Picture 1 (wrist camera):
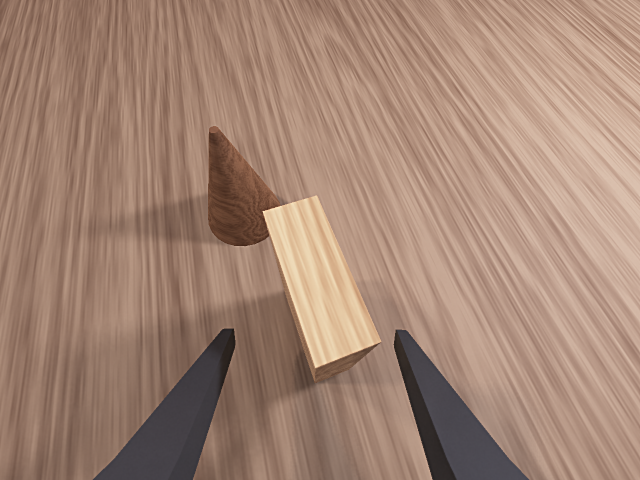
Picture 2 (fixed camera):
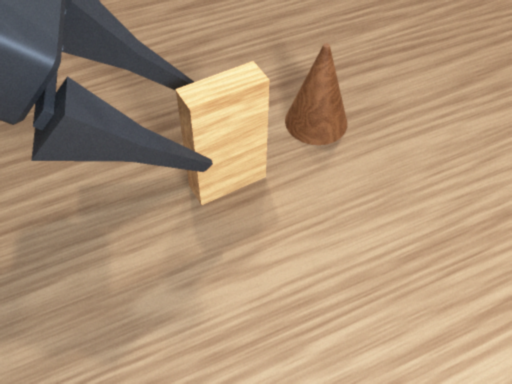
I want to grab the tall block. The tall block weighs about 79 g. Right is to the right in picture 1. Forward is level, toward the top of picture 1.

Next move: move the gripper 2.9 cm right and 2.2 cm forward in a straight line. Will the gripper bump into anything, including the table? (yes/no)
yes
